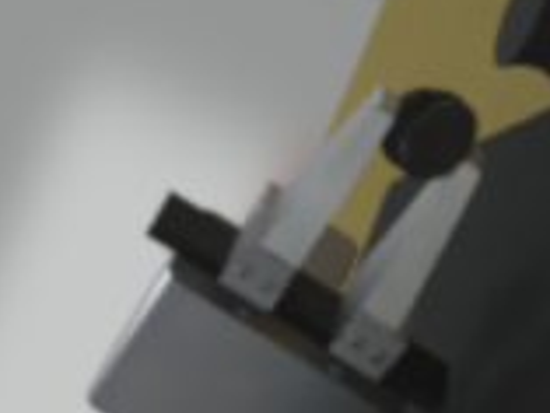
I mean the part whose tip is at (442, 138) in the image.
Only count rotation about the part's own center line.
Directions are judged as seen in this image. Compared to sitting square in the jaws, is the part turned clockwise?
yes

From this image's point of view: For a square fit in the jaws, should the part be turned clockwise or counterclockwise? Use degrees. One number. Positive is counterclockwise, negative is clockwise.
20

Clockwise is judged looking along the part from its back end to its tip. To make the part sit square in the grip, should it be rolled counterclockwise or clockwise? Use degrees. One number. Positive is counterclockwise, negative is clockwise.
-20
